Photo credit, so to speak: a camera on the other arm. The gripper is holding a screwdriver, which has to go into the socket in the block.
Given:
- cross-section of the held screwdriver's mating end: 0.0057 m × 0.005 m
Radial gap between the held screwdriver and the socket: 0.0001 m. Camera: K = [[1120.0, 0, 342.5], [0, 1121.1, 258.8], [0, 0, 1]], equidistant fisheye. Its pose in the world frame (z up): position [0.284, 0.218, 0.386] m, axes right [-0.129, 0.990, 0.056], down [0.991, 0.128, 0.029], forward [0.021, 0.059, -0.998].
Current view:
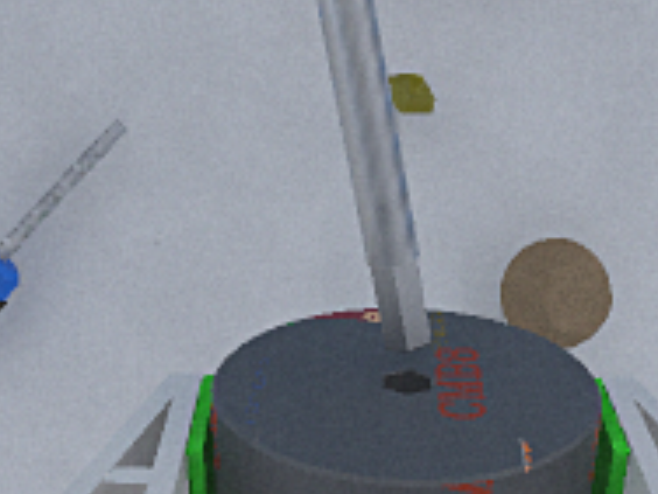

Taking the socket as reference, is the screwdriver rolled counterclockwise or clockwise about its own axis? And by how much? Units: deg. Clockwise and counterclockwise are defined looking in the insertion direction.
Can't tell exactly from this view: probably between 4° clockwise and 28° counterclockwise. A closer look or another angle would help.
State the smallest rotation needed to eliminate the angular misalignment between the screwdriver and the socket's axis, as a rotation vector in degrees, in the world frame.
[-4, 1, -11]
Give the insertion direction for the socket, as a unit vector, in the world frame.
[0.94, 0.13, -0.31]
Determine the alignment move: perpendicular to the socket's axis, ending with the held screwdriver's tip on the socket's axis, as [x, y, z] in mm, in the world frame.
[1.1, -0.2, 3.2]
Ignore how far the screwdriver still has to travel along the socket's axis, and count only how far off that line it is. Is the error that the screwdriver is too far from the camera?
Yes
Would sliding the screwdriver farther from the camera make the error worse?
Yes
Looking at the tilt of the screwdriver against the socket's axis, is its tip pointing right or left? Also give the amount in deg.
11° right
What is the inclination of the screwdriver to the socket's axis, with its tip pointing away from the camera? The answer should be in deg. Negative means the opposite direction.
0
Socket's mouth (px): (407, 381)
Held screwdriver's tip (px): (408, 343)
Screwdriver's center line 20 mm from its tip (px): (376, 168)
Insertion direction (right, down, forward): [-0.01, 0.94, 0.34]
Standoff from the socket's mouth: 0.30 cm
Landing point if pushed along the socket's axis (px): (407, 368)
